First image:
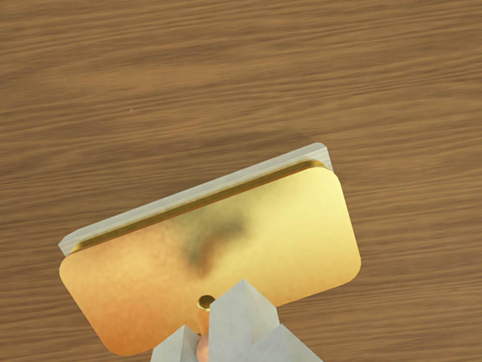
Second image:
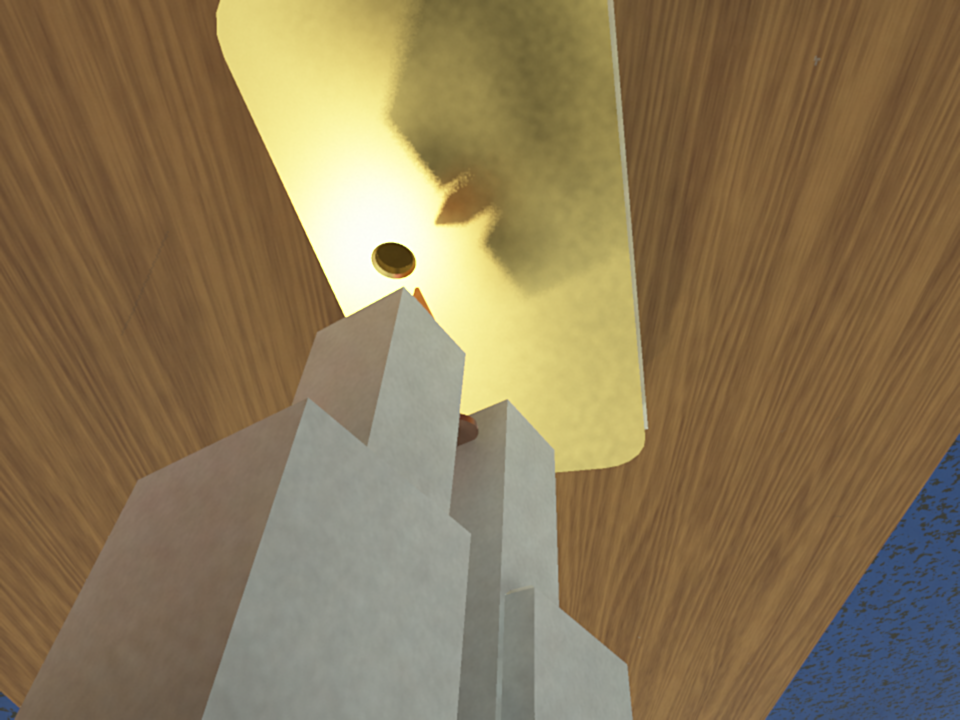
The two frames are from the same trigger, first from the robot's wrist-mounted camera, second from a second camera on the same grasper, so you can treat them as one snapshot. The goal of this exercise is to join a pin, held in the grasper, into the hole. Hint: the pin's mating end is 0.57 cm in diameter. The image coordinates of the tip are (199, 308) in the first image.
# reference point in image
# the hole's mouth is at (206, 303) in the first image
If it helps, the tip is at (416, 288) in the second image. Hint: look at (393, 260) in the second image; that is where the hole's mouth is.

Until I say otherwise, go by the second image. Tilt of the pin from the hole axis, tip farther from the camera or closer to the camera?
closer
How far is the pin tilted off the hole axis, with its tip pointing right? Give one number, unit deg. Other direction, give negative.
-15
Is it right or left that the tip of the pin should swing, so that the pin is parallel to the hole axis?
right
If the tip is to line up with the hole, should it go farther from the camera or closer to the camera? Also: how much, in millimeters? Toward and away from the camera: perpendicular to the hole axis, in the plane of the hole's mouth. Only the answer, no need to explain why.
3 mm farther
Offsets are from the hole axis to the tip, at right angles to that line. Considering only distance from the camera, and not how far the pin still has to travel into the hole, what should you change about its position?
Move it farther from the camera
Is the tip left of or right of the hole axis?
right
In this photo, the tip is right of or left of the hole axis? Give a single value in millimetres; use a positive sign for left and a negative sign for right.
-5
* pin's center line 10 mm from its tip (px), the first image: (205, 322)
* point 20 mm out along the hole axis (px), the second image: (373, 338)
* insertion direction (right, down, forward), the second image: [0.06, -0.69, 0.72]
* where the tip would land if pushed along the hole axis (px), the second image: (423, 255)
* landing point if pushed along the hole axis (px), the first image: (201, 292)
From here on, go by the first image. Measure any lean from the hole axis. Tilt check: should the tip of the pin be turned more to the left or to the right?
right
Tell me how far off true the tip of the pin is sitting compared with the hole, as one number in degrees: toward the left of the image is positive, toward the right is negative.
14°
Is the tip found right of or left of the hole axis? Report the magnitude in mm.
3 mm left
